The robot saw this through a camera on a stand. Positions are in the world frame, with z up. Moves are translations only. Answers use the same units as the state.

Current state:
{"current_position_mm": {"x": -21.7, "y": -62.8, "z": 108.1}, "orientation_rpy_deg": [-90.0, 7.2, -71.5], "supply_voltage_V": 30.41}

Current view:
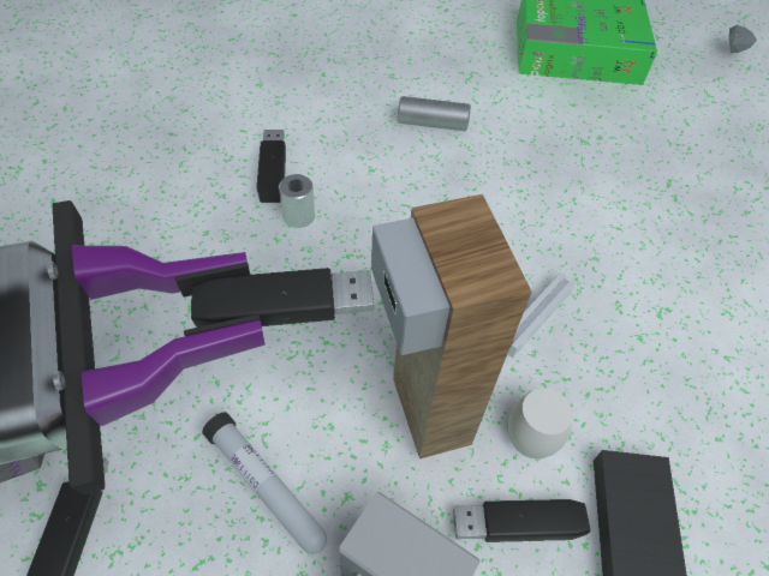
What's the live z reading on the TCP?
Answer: 108.1
